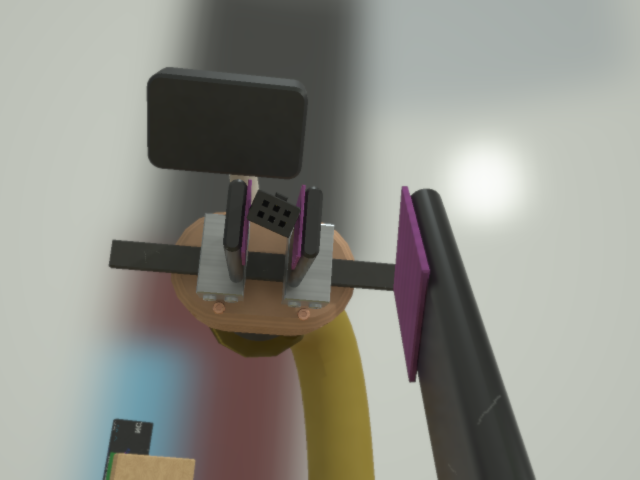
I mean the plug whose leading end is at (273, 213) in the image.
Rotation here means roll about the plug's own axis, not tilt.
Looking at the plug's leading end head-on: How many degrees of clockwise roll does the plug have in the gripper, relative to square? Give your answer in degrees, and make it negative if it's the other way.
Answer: 19

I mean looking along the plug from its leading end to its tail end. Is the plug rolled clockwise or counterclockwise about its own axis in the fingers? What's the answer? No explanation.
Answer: Clockwise

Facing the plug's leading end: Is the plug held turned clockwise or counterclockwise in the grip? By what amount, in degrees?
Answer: Clockwise, 19°
